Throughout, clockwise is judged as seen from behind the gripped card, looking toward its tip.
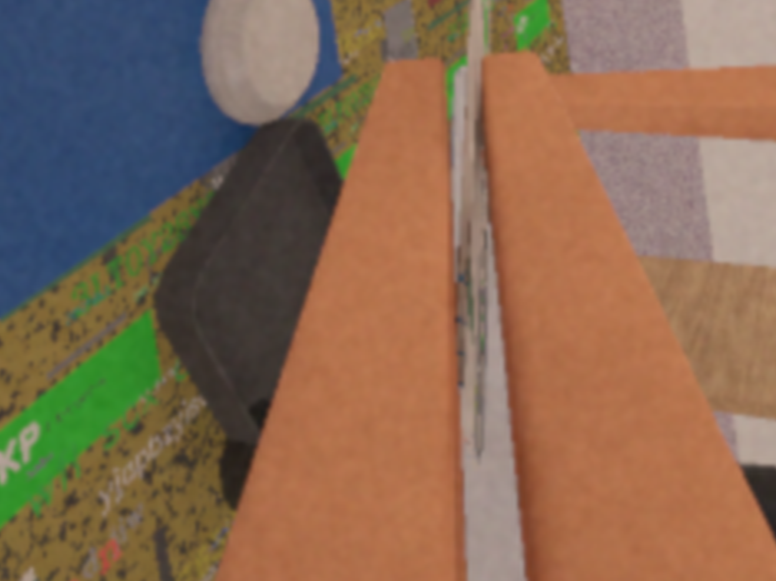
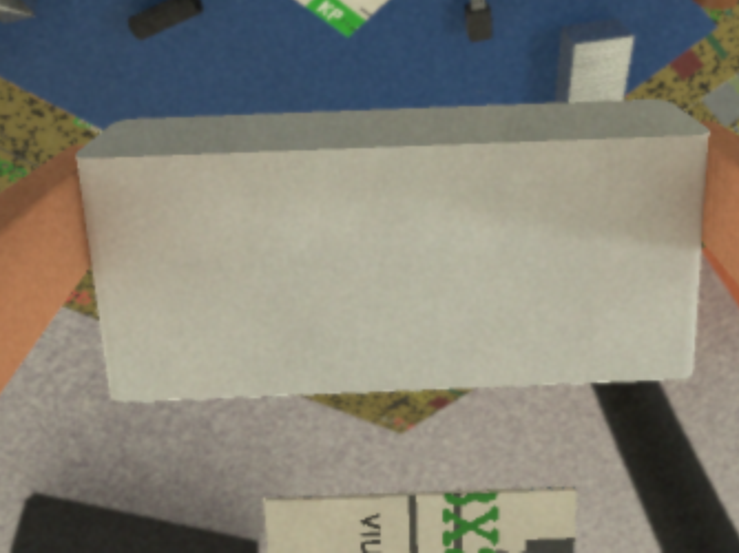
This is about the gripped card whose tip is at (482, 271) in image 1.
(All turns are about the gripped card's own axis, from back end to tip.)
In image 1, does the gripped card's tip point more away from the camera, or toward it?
Away
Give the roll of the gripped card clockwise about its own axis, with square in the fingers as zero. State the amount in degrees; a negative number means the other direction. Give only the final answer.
6.4
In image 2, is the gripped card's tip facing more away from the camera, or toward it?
Toward
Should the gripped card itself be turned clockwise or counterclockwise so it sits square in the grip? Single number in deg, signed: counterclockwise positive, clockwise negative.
6.4
